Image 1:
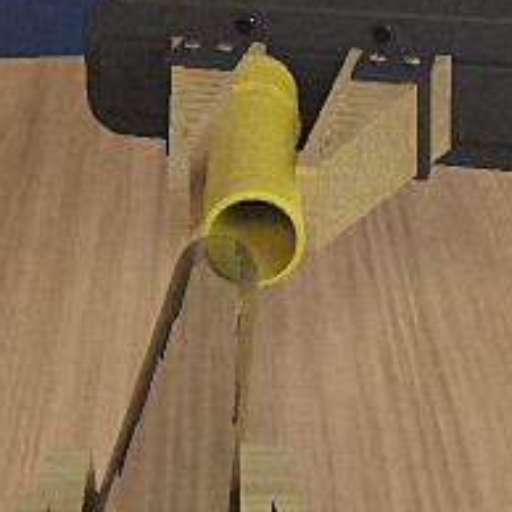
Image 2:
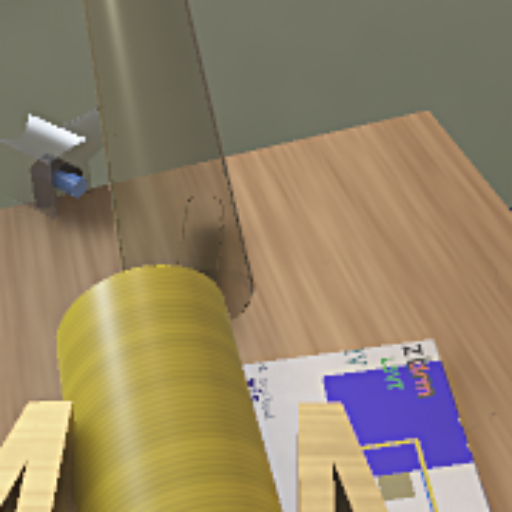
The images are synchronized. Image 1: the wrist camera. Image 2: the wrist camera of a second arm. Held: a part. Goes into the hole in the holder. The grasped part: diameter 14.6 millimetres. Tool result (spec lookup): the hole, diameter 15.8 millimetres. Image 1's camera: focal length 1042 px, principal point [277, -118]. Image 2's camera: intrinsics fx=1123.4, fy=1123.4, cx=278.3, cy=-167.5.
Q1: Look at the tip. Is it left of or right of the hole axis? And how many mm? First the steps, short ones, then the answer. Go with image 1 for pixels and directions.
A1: Tip at [216, 276], hole at [252, 241]
Gap along the axis ≈ 3.5 mm
Pushed straight in, it lands at [217, 265]
Its miss has a component of 34.4 px left
Scale that way ≈ 5.73 px/mm
Offset = 34.4 / 5.73 = 6.0 mm
Answer: 6.0 mm left
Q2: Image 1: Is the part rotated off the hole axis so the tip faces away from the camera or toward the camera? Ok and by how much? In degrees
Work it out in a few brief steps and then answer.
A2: Tip at [216, 276]
50 mm back along its center line: [191, 402]
If it were straight, that would be at [202, 495]
The difference has a component of 84.9 px toward the camera
At about 7.18 px/mm, that's 84.9 / 7.18 = 11.8 mm
Its back end leans asin(11.8 / 50) = 14° that way, so its tip points away from the camera
Answer: 14° away
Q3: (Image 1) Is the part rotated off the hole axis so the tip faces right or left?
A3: Right
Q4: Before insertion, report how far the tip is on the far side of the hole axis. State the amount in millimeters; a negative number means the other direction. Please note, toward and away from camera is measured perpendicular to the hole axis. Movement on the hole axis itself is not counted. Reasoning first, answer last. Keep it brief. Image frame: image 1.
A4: Image 1: tip at [216, 276], hole at [252, 241]
Image 2: tip at [194, 310], hole at [141, 323]
Let g be the gap along the axis, d the offset away from image 1's camera, and s the offset to the right in image 1
s ≈ -6.0 mm
In image 1 it looks 5.6 mm out along the axis: 0.48 g + 0.87 d + 0.03 s = 5.6
In image 2 it looks -0.2 mm out along the axis: 0.79 g - 0.61 d + 0.01 s = -0.2
Solving: g = 3.5 mm, d = 4.7 mm
Answer: 4.7
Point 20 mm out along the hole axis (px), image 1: [252, 307]
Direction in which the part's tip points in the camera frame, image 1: [0.00, 0.07, 1.00]
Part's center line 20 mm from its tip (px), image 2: [164, 156]
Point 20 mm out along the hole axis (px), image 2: [115, 186]
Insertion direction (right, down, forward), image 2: [0.27, 0.47, -0.84]
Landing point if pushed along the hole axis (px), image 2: [200, 336]
